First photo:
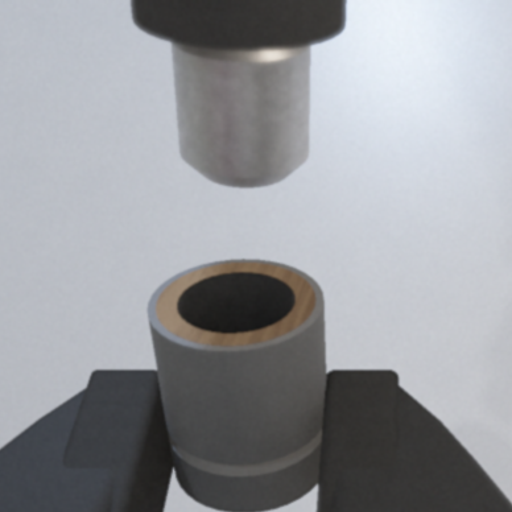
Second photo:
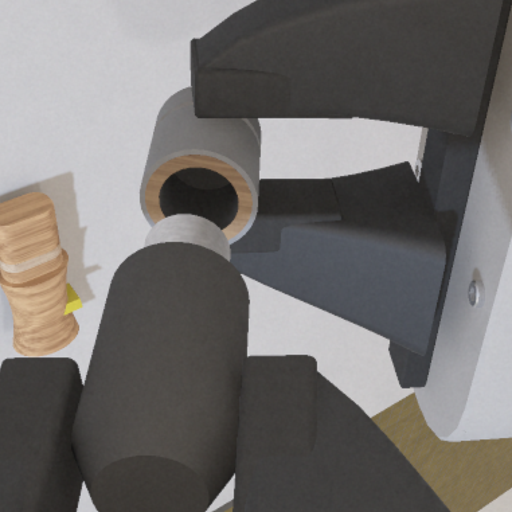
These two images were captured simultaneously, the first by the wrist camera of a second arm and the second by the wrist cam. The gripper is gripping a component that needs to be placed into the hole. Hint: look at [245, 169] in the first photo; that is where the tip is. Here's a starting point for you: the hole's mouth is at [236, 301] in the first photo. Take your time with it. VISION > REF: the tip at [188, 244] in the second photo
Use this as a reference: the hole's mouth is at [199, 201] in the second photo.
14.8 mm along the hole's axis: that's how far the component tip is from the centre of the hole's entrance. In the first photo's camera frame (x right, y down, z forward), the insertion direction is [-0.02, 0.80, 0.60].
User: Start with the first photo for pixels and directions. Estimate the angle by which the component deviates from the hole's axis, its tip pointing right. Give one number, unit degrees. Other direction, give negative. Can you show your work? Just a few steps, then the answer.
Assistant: Tip at [245, 169]
10 mm back along its center line: [242, 64]
If it were straight, that would be at [236, 64]
The difference has a component of 5.4 px right
At about 11.2 px/mm, that's 5.4 / 11.2 = 0.5 mm
Its tail end leans asin(0.5 / 10) = 3° that way, so its tip points left
Answer: -3
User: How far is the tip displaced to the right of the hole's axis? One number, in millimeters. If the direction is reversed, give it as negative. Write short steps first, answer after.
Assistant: Tip at [245, 169], hole at [236, 301]
Gap along the axis ≈ 14.8 mm
Pushed straight in, it lands at [256, 300]
Its miss has a component of 20.0 px right
Scale that way ≈ 9.47 px/mm
Offset = 20.0 / 9.47 = 2.1 mm
Answer: +2.1
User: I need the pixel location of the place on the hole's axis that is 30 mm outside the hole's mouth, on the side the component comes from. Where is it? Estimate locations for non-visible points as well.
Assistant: [207, 4]
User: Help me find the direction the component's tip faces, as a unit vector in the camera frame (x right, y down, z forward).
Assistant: [-0.07, 0.80, 0.60]
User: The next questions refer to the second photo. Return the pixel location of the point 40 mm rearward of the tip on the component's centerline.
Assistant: [159, 438]
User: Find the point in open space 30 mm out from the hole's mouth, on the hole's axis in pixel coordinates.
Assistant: [181, 322]
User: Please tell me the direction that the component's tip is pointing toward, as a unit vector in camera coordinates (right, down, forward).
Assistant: [-0.05, -0.62, 0.79]
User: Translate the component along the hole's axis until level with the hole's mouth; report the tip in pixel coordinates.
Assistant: [196, 190]
